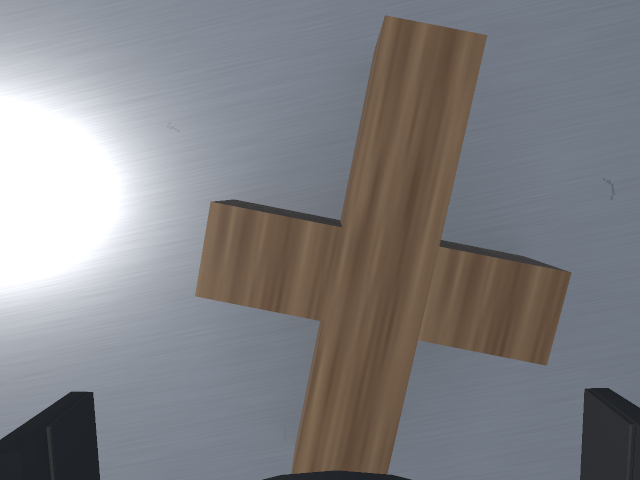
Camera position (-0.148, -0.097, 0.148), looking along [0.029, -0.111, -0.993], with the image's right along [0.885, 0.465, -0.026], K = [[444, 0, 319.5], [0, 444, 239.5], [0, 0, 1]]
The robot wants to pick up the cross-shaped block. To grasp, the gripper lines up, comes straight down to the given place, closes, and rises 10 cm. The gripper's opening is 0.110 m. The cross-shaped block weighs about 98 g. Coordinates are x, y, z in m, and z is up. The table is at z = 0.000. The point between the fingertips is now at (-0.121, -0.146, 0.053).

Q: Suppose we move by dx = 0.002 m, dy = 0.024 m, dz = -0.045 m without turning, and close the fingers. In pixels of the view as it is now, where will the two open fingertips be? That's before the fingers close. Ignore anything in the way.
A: (204, 302) and (547, 298)

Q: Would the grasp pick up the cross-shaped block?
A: Yes.

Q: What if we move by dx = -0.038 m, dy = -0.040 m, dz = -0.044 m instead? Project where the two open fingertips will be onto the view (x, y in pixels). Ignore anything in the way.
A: (15, 413) and (343, 412)
